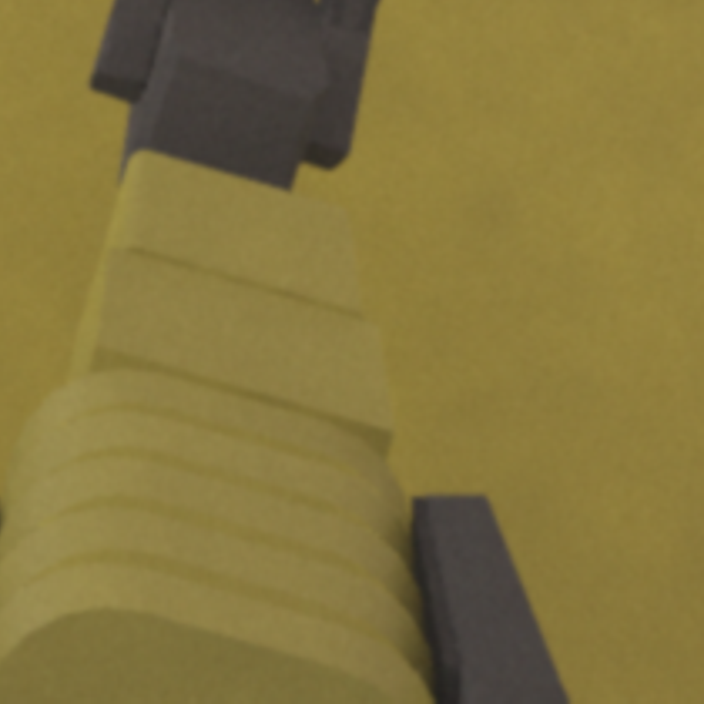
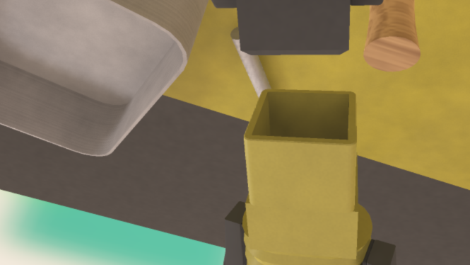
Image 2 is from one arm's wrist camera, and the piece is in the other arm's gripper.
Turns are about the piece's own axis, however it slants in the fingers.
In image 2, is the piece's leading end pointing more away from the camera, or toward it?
toward

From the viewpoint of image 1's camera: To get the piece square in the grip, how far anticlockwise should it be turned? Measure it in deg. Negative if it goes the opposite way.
+16
